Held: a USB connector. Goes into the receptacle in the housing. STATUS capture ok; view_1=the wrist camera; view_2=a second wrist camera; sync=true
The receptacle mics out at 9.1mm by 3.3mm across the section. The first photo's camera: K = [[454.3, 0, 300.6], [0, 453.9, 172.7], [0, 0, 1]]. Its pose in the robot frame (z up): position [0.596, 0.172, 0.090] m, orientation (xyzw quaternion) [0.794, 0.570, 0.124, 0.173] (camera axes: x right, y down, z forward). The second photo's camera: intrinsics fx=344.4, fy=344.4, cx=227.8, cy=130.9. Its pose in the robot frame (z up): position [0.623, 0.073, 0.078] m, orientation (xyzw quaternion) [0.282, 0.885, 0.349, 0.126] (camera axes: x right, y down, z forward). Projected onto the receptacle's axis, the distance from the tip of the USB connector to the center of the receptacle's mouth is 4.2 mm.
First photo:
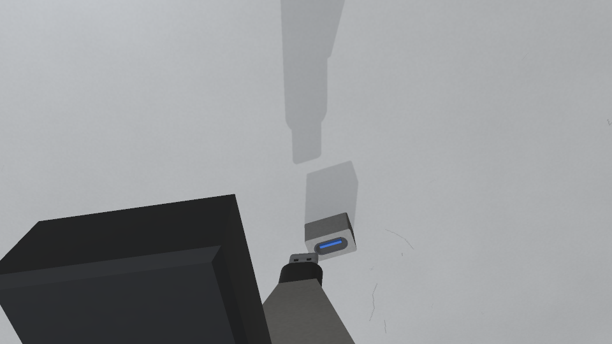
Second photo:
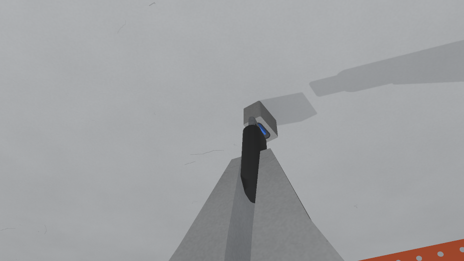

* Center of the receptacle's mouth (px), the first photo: (330, 246)
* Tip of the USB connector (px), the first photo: (304, 256)
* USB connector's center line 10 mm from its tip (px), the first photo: (300, 278)
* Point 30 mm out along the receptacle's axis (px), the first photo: (338, 317)
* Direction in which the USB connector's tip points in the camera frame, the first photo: [0.10, -0.43, 0.90]
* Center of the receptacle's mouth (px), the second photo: (261, 130)
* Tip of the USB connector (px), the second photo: (254, 124)
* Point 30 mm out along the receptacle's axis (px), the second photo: (264, 191)
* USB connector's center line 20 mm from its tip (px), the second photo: (254, 160)
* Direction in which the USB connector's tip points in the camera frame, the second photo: [0.07, -0.62, 0.78]
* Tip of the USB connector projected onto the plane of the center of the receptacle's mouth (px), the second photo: (254, 117)
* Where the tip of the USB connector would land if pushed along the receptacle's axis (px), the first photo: (304, 248)

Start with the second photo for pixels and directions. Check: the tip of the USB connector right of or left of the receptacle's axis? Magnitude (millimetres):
2 mm left

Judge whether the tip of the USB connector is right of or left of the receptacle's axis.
Left

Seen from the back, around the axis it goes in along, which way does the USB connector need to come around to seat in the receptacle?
Counterclockwise

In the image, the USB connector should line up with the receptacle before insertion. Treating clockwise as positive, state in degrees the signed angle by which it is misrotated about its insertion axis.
+10°

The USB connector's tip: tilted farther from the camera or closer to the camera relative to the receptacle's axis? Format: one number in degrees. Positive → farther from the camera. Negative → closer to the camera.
5

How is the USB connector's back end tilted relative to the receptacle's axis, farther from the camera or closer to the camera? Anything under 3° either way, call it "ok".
Closer

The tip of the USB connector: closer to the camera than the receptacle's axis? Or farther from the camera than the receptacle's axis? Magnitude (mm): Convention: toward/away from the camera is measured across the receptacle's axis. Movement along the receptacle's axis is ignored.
8 mm closer

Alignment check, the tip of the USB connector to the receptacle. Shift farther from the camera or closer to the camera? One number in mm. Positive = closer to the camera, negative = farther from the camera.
-8

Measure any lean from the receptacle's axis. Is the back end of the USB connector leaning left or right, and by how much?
Left, 2°

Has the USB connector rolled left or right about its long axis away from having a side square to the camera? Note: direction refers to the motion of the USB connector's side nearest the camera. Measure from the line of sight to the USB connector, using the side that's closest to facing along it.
Left
